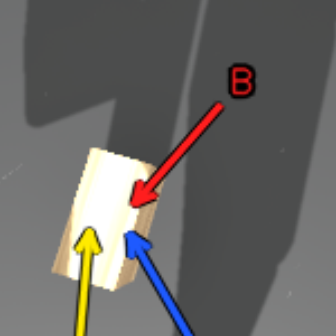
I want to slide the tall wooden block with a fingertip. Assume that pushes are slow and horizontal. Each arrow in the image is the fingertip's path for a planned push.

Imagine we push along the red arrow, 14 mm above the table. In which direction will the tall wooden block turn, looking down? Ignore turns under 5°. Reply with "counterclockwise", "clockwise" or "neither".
neither
